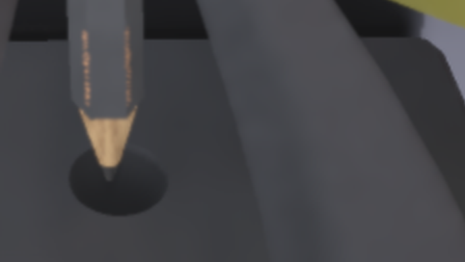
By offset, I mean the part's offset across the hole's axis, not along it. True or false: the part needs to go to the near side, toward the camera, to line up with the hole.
False
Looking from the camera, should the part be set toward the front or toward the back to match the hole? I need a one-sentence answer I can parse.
It should be set toward the back.
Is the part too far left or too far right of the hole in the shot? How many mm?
Left, 1.2 mm
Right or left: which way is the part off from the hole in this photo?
It's off to the left.
